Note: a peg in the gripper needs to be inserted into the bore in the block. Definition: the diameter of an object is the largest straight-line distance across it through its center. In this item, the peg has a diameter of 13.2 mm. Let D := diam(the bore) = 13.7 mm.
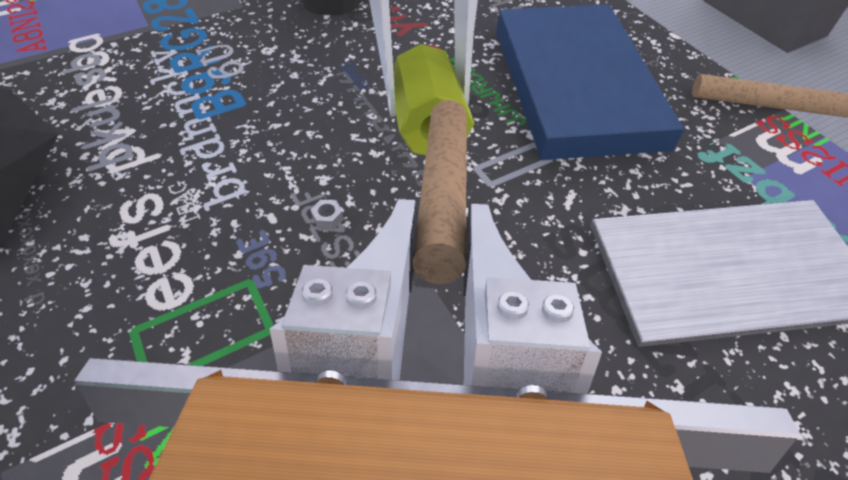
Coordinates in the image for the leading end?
[448, 116]

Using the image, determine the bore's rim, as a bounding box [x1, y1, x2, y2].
[420, 113, 453, 141]

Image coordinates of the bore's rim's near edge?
[432, 114]

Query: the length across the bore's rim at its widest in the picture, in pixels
33

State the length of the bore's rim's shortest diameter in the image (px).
27

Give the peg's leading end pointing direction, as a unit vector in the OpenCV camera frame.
[0.06, -0.61, 0.79]

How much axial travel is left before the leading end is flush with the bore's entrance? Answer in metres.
0.014 m

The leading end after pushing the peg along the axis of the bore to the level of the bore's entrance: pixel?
[442, 96]

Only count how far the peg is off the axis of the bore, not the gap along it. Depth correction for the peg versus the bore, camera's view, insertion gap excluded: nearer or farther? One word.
farther

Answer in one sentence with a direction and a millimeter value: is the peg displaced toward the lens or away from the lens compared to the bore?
It is displaced 13 mm toward the lens.

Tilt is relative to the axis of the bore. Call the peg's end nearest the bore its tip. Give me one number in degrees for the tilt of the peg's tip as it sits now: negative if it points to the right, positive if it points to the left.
-9°

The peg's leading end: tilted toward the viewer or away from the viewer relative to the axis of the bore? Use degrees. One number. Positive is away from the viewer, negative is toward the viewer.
11

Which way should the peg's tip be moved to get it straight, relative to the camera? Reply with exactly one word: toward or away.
toward

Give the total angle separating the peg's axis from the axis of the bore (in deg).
14
